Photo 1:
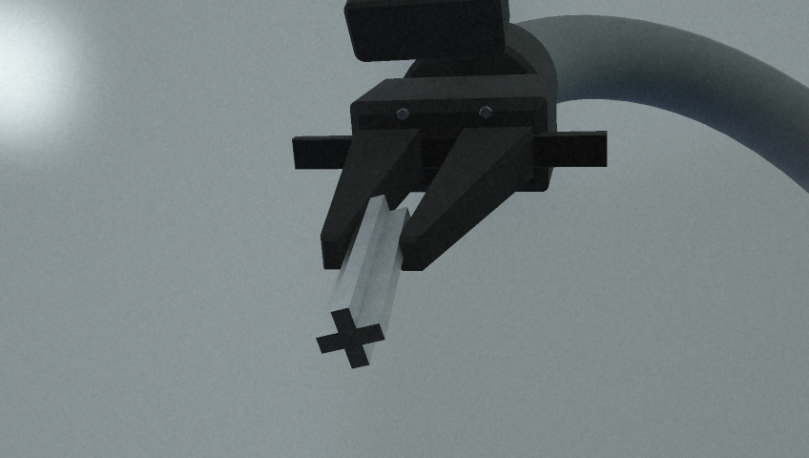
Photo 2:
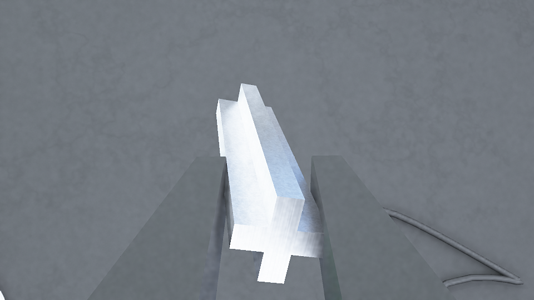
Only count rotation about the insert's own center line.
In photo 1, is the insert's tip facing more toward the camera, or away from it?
toward

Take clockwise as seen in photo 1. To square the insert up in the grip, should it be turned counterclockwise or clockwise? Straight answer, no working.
clockwise

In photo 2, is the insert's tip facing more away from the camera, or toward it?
away

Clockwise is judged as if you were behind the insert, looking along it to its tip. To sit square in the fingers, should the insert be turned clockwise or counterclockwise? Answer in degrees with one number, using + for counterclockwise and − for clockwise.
12
